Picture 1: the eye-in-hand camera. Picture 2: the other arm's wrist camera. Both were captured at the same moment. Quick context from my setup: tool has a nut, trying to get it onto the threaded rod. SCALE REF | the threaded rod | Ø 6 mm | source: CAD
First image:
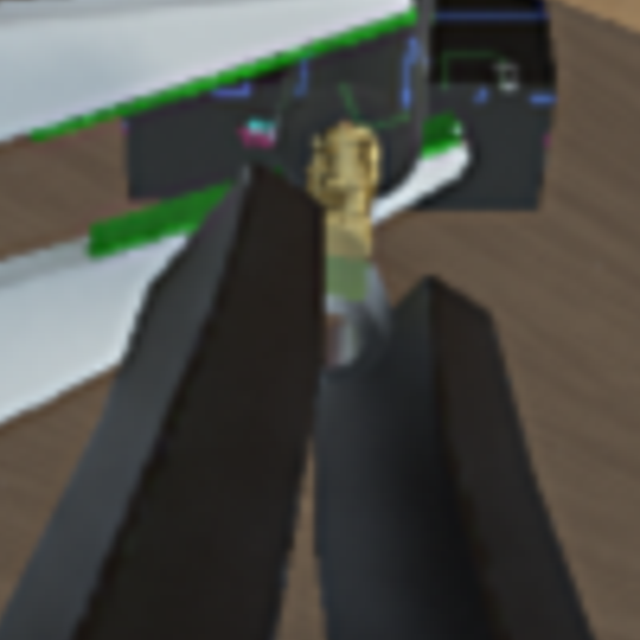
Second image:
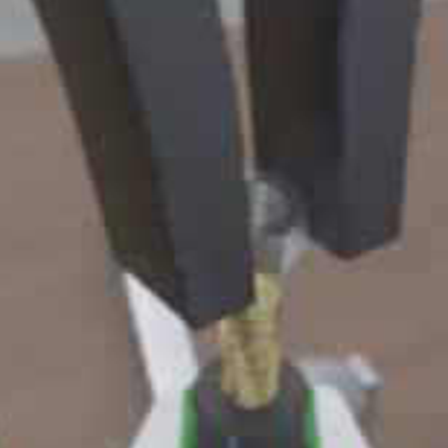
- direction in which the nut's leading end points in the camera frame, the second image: [-0.05, 0.66, 0.75]
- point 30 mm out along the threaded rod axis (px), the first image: x=297, y=506
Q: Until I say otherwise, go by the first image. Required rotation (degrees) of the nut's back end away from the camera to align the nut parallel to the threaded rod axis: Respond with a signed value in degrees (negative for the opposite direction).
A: -3
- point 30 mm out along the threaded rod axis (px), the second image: x=253, y=27
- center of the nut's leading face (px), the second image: x=251, y=243
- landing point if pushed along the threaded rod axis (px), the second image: x=250, y=290
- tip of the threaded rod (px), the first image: x=333, y=249
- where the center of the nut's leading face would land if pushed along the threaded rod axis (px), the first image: x=333, y=249
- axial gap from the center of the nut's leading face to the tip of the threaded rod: 6.3 mm
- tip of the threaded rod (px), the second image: x=251, y=290
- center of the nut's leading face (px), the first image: x=327, y=296
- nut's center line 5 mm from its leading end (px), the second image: x=253, y=204
